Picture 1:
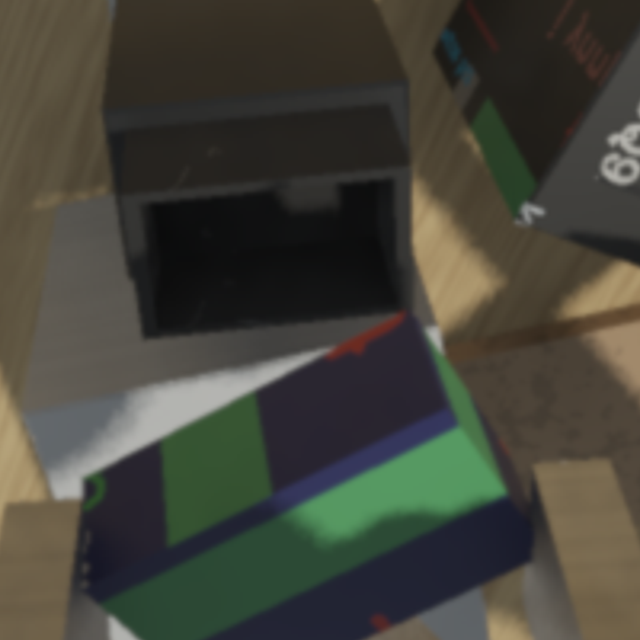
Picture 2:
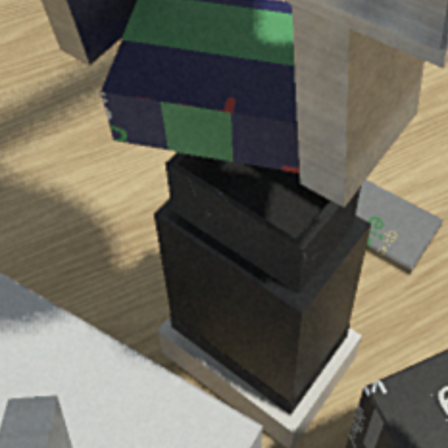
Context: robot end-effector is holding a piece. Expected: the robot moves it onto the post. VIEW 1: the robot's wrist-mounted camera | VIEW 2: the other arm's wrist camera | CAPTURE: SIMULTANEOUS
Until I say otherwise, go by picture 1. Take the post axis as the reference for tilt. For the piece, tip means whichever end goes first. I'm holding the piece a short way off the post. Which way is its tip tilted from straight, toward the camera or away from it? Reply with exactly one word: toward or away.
toward
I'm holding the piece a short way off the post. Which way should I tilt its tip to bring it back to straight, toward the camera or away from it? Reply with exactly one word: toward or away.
away
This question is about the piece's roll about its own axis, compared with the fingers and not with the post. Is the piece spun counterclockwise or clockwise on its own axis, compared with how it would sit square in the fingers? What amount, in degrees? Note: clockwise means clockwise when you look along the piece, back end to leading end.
25° counterclockwise
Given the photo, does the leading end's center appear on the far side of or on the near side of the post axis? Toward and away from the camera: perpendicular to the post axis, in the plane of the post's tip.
far side
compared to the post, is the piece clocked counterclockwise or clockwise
counterclockwise
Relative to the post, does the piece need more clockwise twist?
Yes.
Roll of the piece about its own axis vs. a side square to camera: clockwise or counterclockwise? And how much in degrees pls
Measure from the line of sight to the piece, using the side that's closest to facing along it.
21° counterclockwise
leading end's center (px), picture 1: (300, 461)
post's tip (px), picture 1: (273, 255)
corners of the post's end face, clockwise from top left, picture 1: (120, 195), (411, 166), (415, 311), (142, 340)
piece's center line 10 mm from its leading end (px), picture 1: (317, 546)
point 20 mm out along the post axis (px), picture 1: (288, 368)
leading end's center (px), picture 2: (240, 102)
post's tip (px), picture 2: (262, 170)
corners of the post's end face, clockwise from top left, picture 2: (164, 163), (228, 102), (362, 177), (303, 250)
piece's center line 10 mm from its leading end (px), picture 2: (239, 62)
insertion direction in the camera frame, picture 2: [0.01, 0.66, 0.75]
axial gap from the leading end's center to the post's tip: 25.5 mm
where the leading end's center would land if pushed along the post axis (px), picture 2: (241, 194)
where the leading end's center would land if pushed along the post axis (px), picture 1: (279, 305)
